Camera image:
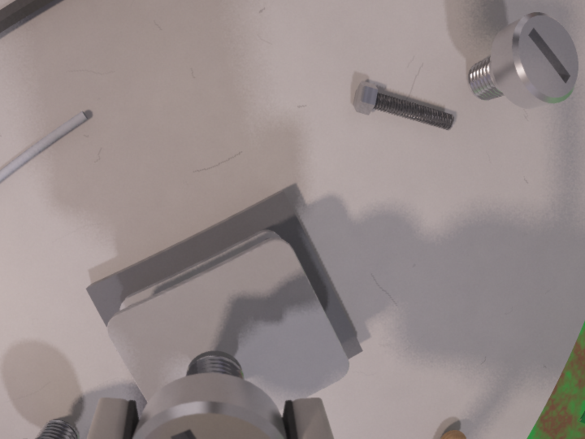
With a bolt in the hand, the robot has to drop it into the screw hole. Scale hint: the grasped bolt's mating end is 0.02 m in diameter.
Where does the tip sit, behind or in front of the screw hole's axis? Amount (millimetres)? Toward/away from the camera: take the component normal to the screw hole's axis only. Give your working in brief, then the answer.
Tip at (215, 380), screw hole at (214, 375)
Gap along the axis ≈ 12.5 mm
Pushed straight in, it lands at (214, 366)
Its miss has a component of 9.8 px toward the viewer
Scale that way ≈ 2.45 px/mm
Offset = 9.8 / 2.45 = 4.0 mm
=> in front, 4.0 mm
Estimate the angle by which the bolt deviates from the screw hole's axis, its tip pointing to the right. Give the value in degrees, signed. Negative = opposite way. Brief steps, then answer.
Tip at (215, 380)
30 mm back along its center line: (212, 423)
If it were straight, that would be at (216, 422)
The difference has a component of 4.0 px to the left
At about 3.66 px/mm, that's 4.0 / 3.66 = 1.1 mm
Its tail end leans asin(1.1 / 30) = 2° that way, so its tip points to the right
=> 2
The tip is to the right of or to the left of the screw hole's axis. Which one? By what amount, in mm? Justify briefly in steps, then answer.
Tip at (215, 380), screw hole at (214, 375)
Gap along the axis ≈ 12.5 mm
Pushed straight in, it lands at (214, 366)
Its miss has a component of 0.6 px to the right
Scale that way ≈ 2.79 px/mm
Offset = 0.6 / 2.79 = 0.2 mm
=> right, 0.2 mm
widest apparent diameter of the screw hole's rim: 56 px
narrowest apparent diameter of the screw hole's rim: 49 px
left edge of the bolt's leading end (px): (188, 380)
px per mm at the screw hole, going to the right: 2.8
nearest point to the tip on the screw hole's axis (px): (214, 390)
